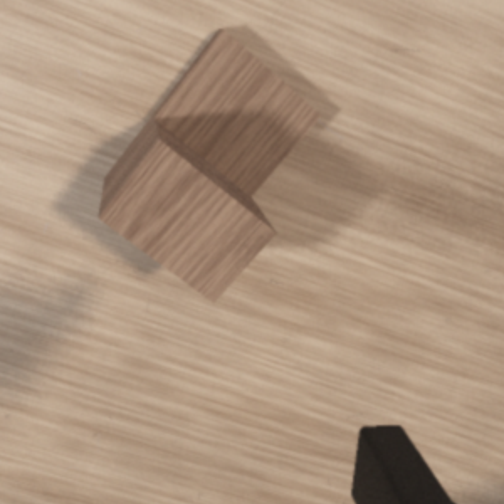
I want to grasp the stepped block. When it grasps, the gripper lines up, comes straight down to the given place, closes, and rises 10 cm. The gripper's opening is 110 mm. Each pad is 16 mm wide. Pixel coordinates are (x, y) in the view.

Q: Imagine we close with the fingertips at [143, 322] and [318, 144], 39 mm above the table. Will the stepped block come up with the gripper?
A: Yes.
